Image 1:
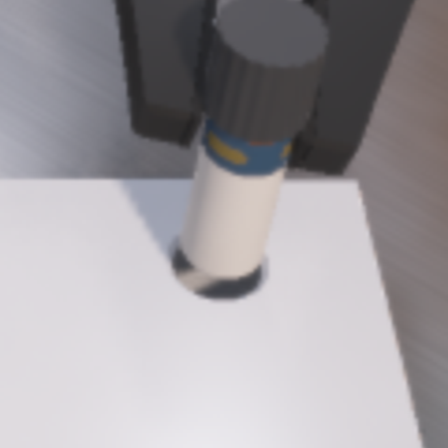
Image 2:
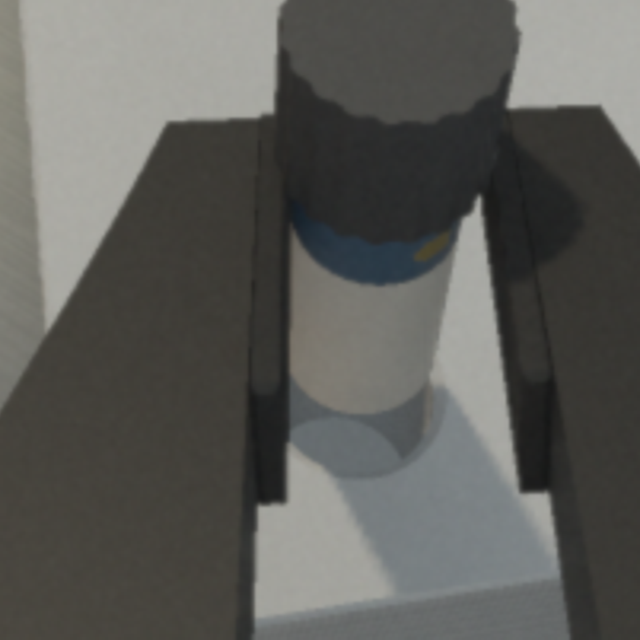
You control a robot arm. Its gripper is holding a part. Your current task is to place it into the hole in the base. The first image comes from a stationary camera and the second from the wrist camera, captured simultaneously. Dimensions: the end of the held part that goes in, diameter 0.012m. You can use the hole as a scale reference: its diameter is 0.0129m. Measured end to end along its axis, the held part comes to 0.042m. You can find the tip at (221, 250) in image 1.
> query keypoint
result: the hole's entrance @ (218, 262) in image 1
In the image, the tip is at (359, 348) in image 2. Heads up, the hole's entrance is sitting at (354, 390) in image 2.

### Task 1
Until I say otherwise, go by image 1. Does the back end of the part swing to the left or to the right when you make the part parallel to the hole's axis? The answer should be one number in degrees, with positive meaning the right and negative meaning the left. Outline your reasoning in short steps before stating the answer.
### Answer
Tip at (221, 250)
30 mm back along its center line: (257, 93)
If it were straight, that would be at (249, 93)
The difference has a component of 7.9 px to the right
At about 7.46 px/mm, that's 7.9 / 7.46 = 1.1 mm
Its back end leans asin(1.1 / 30) = 2° that way, so its tip points to the left
Answer: -2
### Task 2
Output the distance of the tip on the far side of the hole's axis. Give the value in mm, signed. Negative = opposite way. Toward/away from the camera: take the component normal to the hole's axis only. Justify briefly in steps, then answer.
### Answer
Image 1: tip at (221, 250), hole at (218, 262)
Image 2: tip at (359, 348), hole at (354, 390)
Let g be the gap along the axis, d the offset away from image 1's camera, and s the offset to the right in image 1
s ≈ 0.1 mm
In image 1 it looks 1.7 mm out along the axis: 0.7 g + 0.71 d = 1.7
In image 2 it looks 3.2 mm out along the axis: 0.46 g - 0.89 d - 0.09 s = 3.2
Solving: g = 4.0 mm, d = -1.5 mm
Answer: -1.5
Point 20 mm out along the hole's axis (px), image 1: (236, 160)
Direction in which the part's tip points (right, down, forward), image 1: [-0.14, 0.81, 0.57]
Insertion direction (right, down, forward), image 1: [-0.10, 0.81, 0.57]
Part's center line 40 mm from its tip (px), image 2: (397, 39)
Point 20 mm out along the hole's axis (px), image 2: (380, 259)
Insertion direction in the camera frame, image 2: [-0.11, 0.67, 0.73]
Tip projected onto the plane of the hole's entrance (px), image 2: (354, 372)
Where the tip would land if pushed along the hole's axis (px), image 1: (217, 270)
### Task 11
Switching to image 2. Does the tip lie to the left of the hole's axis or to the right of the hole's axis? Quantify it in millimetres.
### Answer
Left, 0.3 mm
